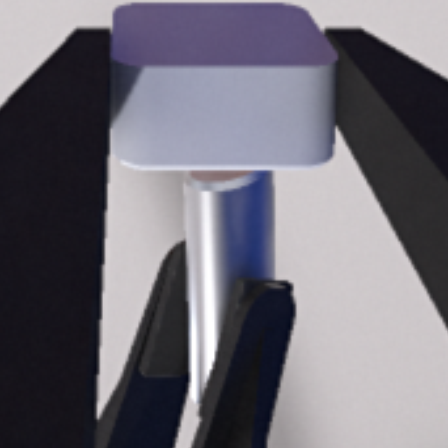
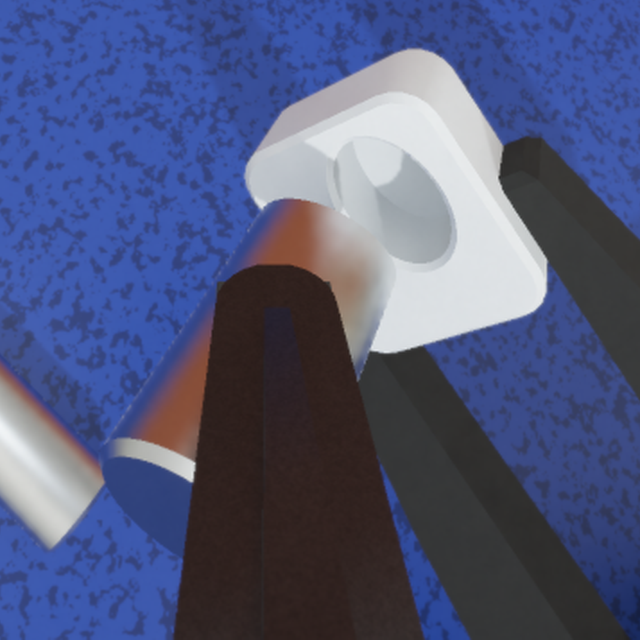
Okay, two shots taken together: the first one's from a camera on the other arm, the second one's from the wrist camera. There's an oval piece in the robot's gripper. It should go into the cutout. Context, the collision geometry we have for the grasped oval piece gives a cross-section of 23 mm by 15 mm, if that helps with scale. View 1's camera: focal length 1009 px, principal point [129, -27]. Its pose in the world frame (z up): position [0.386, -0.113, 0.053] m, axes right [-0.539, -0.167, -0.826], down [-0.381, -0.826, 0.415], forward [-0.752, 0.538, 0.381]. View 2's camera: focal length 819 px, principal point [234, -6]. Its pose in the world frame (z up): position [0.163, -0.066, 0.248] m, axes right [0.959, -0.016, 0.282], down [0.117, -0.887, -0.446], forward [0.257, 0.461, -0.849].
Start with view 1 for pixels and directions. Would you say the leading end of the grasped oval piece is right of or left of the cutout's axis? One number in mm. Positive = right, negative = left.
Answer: 7.1
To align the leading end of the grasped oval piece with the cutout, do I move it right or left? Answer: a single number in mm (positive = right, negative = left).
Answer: -7.1
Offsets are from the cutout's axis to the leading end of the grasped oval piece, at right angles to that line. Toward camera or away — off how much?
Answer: 3.4 mm away from the camera.
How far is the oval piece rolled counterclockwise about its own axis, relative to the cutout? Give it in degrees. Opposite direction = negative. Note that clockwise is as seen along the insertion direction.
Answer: 37
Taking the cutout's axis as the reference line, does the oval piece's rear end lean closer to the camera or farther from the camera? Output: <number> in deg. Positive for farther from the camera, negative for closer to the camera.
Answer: 1
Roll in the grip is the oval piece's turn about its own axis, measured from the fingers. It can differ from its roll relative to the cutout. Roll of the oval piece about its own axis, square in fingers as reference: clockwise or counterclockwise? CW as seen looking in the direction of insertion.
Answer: clockwise
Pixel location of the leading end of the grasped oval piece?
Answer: [229, 161]
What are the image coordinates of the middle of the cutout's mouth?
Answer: [192, 117]
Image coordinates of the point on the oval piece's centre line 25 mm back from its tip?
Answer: [232, 277]
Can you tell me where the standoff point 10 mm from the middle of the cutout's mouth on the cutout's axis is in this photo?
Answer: [192, 166]
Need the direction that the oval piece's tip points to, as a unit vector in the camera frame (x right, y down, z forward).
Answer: [-0.05, -0.97, -0.23]
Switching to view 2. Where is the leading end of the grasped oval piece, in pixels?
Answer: [328, 243]
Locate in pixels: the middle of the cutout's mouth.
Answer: [390, 205]
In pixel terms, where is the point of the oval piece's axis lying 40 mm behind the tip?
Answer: [219, 452]
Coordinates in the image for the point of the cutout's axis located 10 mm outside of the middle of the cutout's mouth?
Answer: [377, 242]
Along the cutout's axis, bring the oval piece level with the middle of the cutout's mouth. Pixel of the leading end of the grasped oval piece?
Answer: [344, 206]
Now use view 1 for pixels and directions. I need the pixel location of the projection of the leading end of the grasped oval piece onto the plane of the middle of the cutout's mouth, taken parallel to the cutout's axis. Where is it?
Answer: [230, 112]
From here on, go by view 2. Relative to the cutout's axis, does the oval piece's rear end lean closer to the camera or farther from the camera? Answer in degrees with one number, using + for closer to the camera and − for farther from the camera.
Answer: -1
